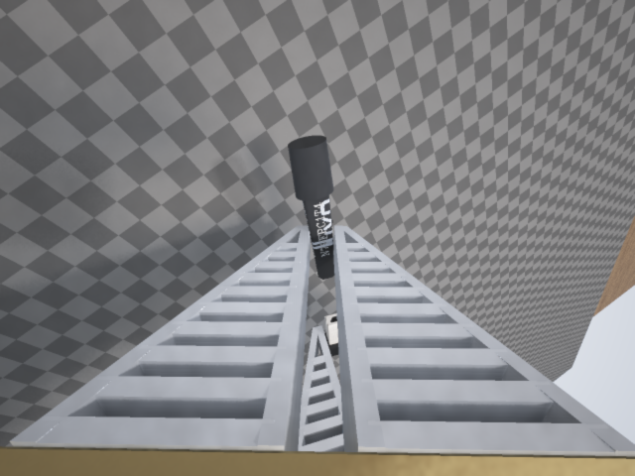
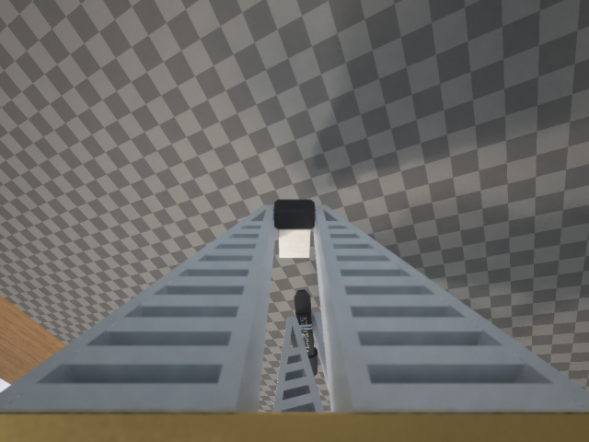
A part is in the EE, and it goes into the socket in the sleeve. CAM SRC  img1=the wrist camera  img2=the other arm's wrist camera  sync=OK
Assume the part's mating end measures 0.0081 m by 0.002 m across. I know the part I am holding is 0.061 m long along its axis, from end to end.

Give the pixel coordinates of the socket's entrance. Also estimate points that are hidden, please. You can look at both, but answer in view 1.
(339, 318)
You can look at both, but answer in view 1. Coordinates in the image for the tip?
(327, 277)
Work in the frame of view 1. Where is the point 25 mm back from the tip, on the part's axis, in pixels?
(321, 235)
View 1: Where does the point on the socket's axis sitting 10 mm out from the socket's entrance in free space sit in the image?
(338, 304)
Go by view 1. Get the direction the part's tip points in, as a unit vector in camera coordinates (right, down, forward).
[0.12, 0.72, 0.69]
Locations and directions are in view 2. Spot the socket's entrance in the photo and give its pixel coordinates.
(294, 253)
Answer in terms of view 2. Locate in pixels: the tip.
(301, 290)
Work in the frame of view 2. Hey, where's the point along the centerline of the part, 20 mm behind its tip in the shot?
(304, 320)
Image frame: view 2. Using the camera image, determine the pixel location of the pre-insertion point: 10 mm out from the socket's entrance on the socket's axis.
(294, 271)
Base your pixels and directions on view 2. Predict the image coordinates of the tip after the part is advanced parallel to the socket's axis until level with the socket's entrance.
(302, 249)
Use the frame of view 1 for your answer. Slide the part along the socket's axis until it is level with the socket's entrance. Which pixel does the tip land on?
(330, 315)
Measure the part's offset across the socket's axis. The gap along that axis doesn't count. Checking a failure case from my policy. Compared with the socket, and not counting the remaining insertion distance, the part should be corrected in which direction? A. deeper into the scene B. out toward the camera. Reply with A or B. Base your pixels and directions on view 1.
B
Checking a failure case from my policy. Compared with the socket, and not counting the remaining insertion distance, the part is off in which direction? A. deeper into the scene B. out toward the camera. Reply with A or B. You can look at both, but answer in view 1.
A
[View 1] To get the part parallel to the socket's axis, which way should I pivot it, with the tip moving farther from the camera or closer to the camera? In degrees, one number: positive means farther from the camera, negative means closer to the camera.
-6.8
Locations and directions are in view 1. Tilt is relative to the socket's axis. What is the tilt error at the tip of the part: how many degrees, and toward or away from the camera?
6.8° away from the camera
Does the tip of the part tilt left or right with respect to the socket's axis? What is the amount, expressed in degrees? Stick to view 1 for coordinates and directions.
2.7° right
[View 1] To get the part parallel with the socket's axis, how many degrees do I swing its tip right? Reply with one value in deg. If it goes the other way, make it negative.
-2.7
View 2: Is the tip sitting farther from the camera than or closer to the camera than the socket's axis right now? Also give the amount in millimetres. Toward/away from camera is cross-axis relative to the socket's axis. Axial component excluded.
3.0 mm farther
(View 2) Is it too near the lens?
No
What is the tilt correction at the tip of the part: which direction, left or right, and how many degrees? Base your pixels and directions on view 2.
Right, 4.4°
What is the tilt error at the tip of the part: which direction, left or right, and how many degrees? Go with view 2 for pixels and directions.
Left, 4.4°
